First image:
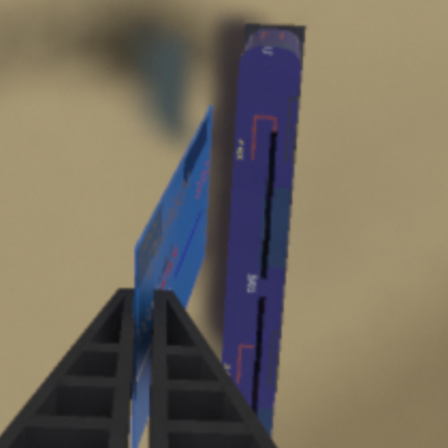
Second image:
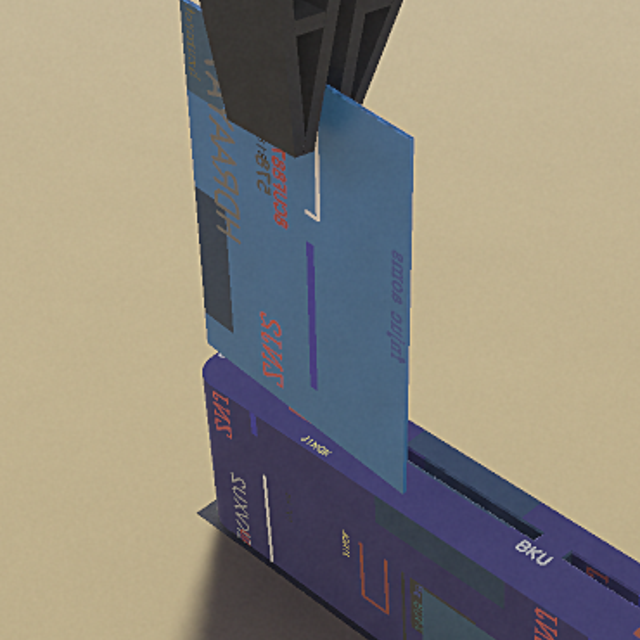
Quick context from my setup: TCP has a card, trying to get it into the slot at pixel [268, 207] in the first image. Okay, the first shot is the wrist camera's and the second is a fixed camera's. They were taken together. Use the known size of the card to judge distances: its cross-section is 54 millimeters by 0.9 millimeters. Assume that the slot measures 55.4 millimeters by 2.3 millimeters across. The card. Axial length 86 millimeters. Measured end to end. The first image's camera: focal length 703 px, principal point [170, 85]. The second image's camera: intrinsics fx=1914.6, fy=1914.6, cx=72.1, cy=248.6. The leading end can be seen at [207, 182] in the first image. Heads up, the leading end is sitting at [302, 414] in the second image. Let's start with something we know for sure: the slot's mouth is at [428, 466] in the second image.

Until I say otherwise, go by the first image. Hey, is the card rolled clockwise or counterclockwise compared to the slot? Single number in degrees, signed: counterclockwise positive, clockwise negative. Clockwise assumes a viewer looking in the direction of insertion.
-1
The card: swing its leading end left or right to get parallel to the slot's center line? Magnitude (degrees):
left, 2 degrees
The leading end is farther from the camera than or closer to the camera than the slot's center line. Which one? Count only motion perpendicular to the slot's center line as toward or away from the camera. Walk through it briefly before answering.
The first image: leading end at [207, 182], slot at [268, 207]
The second image: leading end at [302, 414], slot at [428, 466]
Let g be the gap along the axis, d the offset away from the first image's camera, and s the offset to the right in the first image
s ≈ -21.6 mm
In the first image it looks -5.4 mm out along the axis: 0.38 g + 0.92 d + 0.11 s = -5.4
In the second image it looks 9.8 mm out along the axis: 0.72 g - 0.54 d + 0.43 s = 9.8
Solving: g = 18.4 mm, d = -10.9 mm
Answer: closer
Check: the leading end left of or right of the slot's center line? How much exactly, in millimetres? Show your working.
Leading end at [207, 182], slot at [268, 207]
Gap along the axis ≈ 18.4 mm
Pushed straight in, it lands at [213, 164]
Its miss has a component of 62.3 px left
Scale that way ≈ 2.88 px/mm
Offset = 62.3 / 2.88 = 21.6 mm
Answer: left, 21.6 mm
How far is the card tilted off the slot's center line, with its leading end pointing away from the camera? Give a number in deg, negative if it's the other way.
-6
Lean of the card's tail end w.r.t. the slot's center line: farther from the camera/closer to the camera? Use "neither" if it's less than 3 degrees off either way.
farther
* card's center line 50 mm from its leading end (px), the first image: [172, 266]
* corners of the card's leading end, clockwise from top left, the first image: [210, 108], [212, 109], [205, 251], [202, 251]
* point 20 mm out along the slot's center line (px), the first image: [266, 230]
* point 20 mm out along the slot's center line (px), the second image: [426, 390]
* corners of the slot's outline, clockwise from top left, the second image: [325, 405], [333, 400], [541, 532], [533, 538]
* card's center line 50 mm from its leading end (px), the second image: [296, 225]
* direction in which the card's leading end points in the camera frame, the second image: [0.10, 0.72, 0.68]
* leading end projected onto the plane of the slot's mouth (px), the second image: [307, 483]
